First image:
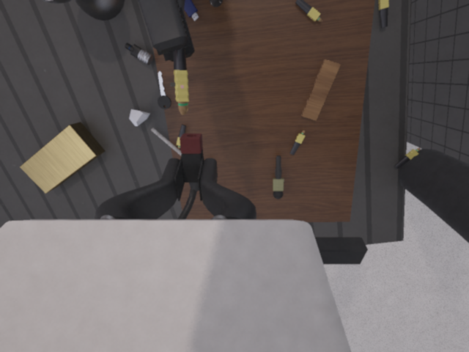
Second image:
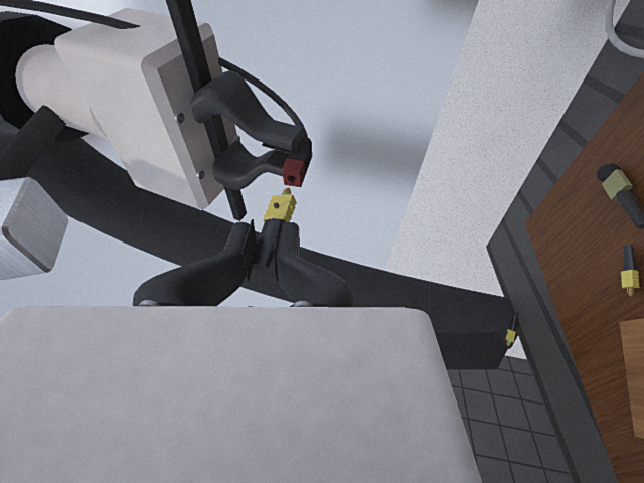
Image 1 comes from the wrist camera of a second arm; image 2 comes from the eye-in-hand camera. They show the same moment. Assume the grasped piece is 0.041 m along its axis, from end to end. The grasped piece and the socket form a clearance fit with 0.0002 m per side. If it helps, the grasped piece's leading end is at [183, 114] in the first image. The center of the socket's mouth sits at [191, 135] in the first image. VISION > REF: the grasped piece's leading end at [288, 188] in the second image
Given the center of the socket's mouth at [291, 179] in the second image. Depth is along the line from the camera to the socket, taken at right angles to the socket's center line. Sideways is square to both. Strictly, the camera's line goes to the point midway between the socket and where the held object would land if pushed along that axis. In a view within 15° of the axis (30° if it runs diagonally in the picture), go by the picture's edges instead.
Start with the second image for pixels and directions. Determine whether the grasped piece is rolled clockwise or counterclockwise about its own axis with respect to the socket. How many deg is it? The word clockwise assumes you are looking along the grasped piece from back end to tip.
Hard to tell from this view: somewhere between 4 degrees counterclockwise and 34 degrees counterclockwise. I'd look again from closer, or from another side.

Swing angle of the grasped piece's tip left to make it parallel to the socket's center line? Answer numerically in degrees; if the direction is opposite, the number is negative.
-1

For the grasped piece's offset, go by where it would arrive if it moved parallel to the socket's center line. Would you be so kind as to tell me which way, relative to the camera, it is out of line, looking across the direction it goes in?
Toward the camera

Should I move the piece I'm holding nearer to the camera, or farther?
I should move it farther.
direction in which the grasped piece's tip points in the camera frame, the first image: [-0.03, 0.91, 0.41]
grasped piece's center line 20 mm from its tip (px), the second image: [275, 223]
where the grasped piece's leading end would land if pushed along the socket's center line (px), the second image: [294, 173]
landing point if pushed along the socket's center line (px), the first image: [184, 134]
